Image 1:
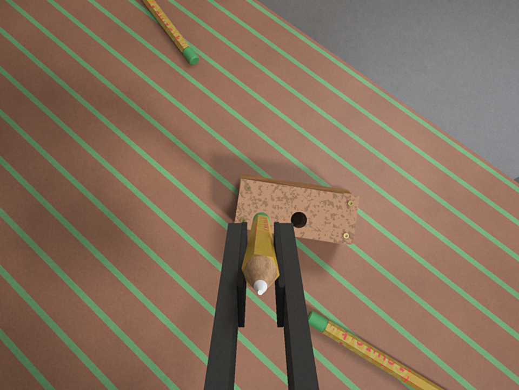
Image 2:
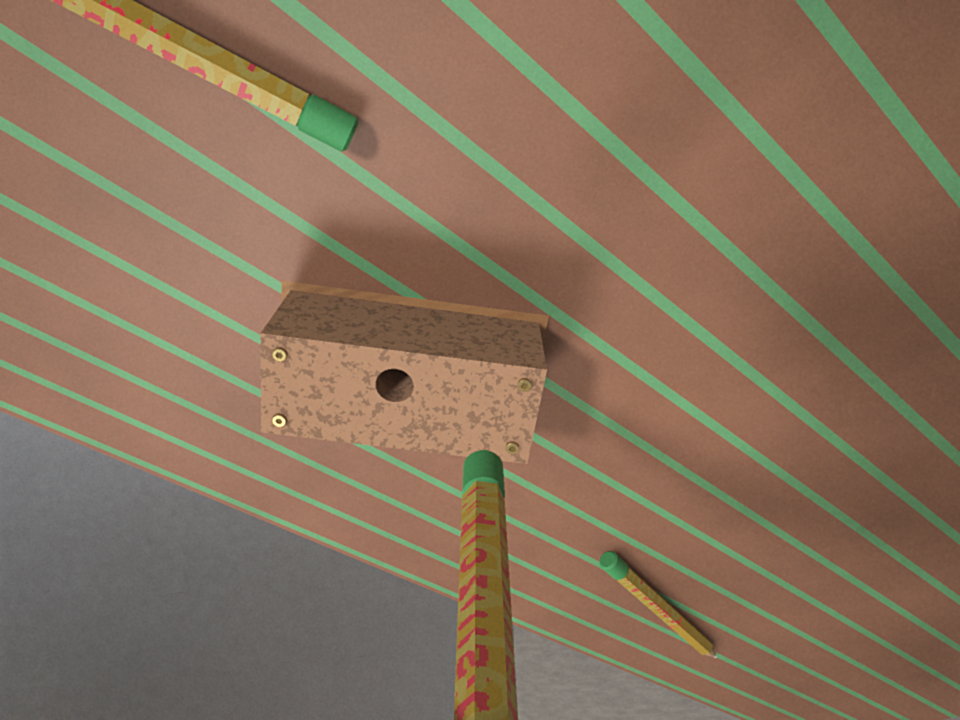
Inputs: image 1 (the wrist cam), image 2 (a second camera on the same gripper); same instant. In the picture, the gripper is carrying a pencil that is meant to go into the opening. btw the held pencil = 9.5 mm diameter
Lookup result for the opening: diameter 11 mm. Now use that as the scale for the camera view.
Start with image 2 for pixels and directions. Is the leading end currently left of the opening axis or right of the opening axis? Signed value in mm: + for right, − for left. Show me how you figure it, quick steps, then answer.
Leading end at (483, 465), opening at (394, 385)
Gap along the axis ≈ 36.5 mm
Pushed straight in, it lands at (483, 389)
Its miss has a component of 88.5 px right
Scale that way ≈ 3.5 px/mm
Offset = 88.5 / 3.5 = 25.3 mm
=> 25.3
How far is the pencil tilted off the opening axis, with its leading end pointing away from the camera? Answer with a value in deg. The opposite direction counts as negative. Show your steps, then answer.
Leading end at (483, 465)
50 mm back along its center line: (485, 624)
If it were straight, that would be at (482, 638)
The difference has a component of 13.3 px toward the camera
At about 4.17 px/mm, that's 13.3 / 4.17 = 3.2 mm
Its rear end leans asin(3.2 / 50) = 4° that way, so its leading end points away from the camera
=> 4
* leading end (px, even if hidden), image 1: (261, 220)
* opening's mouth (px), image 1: (298, 219)
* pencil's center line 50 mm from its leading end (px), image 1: (261, 233)
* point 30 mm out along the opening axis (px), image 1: (304, 222)
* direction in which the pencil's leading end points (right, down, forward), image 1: [0.01, -0.04, 1.00]
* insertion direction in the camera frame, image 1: [0.00, 0.02, 1.00]
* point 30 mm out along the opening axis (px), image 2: (380, 445)
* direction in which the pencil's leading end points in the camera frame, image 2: [0.00, -0.40, 0.92]
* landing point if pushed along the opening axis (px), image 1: (260, 217)
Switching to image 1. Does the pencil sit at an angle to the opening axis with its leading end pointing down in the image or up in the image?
up
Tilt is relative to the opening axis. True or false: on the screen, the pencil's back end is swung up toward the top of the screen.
False
